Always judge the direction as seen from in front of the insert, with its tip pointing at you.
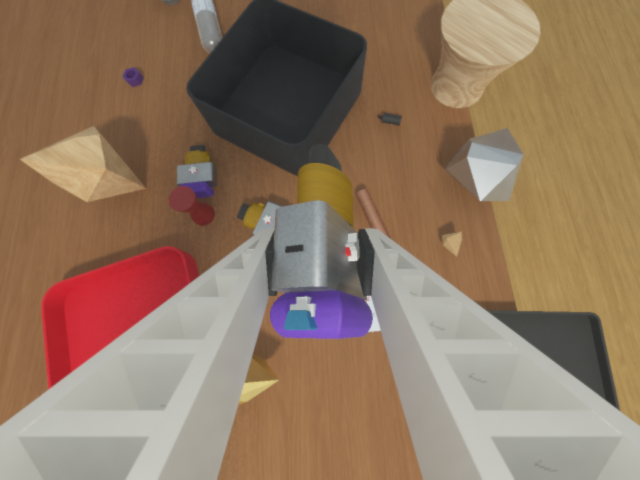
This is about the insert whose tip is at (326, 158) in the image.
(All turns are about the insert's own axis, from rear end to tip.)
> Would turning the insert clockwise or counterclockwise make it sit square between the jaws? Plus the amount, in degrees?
Counterclockwise, 24 degrees
